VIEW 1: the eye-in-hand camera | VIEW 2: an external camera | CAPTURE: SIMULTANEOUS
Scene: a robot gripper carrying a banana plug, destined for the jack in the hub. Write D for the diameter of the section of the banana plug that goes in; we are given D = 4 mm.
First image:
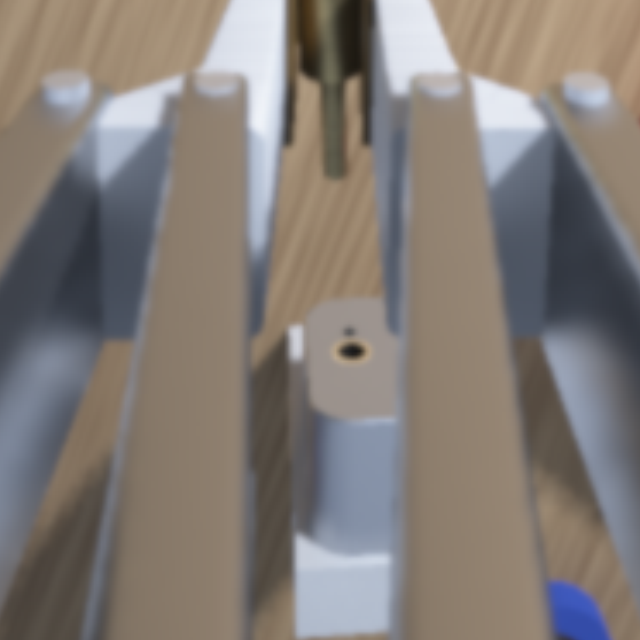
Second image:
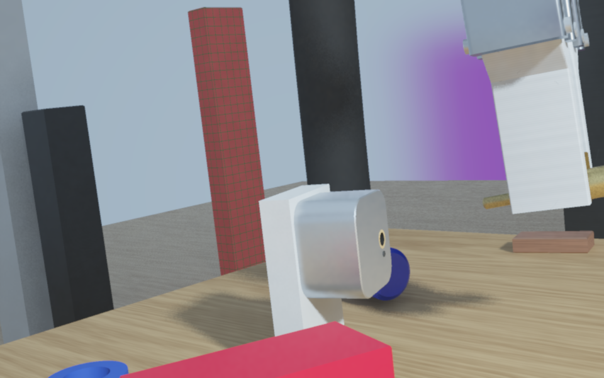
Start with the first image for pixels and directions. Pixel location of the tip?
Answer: (335, 175)

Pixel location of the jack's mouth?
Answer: (351, 351)

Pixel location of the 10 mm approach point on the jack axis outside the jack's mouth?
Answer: (352, 294)

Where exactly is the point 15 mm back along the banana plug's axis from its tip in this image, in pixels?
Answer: (332, 86)

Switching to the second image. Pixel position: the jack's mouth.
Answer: (382, 239)

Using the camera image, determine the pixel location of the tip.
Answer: (483, 203)

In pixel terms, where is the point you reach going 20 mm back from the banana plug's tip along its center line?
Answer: (545, 192)

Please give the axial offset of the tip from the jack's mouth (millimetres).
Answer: 35.1 mm

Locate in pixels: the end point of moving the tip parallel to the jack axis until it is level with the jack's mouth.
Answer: (382, 207)

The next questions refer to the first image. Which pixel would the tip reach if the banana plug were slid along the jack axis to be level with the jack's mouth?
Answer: (333, 392)

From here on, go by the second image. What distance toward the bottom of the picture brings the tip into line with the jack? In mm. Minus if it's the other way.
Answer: 10.8

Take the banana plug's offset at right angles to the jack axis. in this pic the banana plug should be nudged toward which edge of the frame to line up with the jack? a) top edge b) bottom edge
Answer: b

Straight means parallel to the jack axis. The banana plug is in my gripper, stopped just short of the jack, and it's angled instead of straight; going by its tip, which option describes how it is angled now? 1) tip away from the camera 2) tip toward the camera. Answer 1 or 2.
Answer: 2

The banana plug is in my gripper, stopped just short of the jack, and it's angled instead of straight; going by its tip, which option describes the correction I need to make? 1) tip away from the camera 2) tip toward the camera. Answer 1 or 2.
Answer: 1

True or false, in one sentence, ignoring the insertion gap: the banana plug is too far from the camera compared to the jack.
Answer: True, it is too far from the camera.

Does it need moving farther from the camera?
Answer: No.

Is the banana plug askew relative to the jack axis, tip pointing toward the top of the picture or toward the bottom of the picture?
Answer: Down

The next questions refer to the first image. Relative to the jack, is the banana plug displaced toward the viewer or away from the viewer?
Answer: Toward the viewer

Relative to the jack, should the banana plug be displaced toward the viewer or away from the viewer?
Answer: Away from the viewer
